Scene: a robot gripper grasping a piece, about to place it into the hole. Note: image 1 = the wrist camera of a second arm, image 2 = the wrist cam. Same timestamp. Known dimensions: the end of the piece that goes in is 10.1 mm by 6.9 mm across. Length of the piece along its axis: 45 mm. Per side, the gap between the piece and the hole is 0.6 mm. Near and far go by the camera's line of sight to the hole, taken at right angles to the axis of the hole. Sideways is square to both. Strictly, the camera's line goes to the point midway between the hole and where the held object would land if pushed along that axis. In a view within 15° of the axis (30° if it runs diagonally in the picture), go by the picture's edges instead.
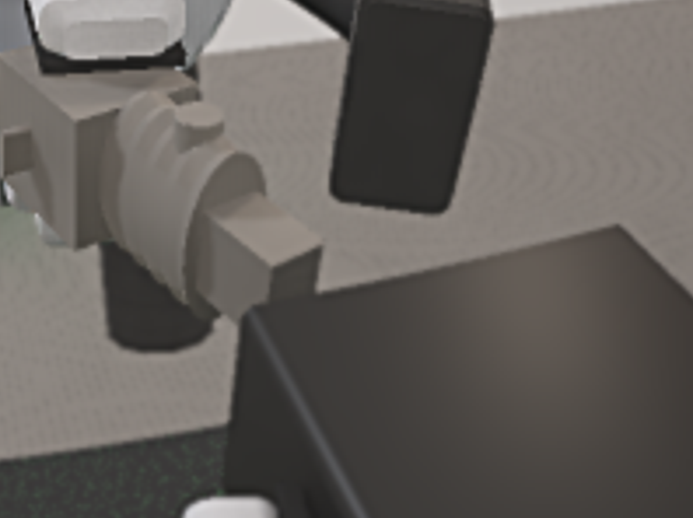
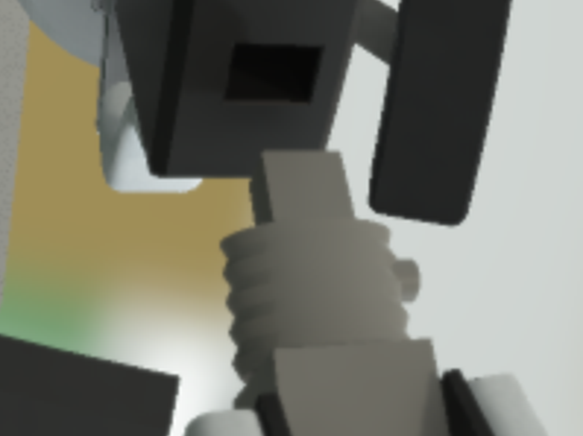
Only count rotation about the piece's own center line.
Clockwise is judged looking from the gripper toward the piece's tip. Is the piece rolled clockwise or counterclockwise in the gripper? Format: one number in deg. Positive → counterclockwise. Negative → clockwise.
1

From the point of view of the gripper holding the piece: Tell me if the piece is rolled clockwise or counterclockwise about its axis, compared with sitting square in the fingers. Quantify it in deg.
counterclockwise, 1°
